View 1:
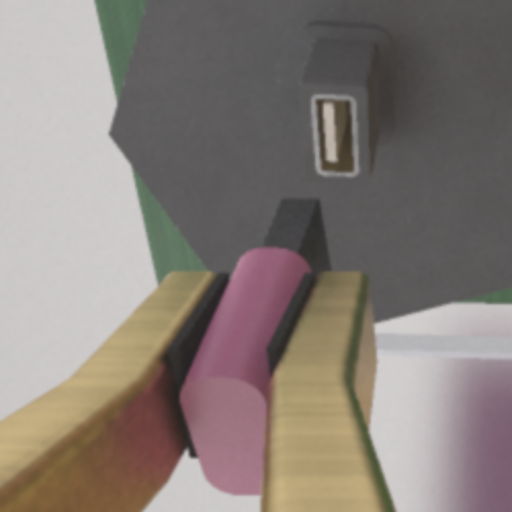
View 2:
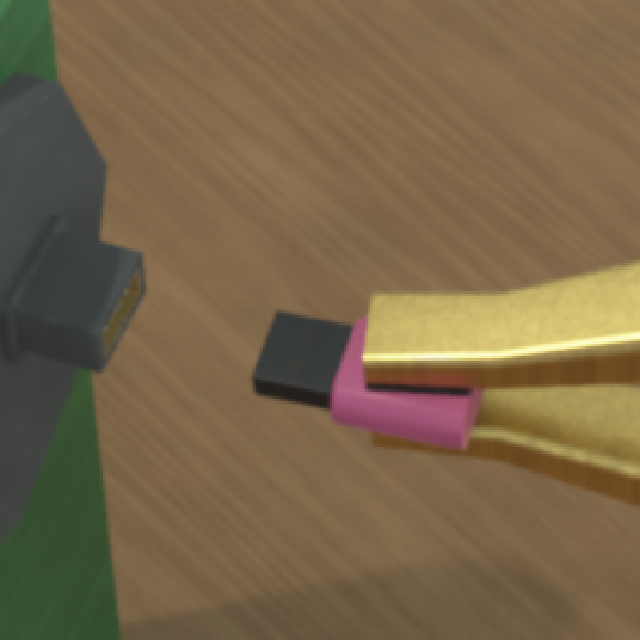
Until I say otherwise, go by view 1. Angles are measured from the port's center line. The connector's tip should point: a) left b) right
a
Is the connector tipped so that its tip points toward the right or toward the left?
Its tip points toward the right.
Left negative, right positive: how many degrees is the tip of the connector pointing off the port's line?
4°
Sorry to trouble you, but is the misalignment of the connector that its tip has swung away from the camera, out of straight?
Yes
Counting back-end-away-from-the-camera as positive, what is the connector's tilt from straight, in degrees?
-2 degrees
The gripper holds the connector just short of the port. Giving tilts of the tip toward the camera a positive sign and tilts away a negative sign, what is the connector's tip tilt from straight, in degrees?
-2°
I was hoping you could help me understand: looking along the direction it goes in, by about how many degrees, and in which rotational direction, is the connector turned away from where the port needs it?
5° counterclockwise
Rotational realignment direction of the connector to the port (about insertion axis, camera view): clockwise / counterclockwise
clockwise
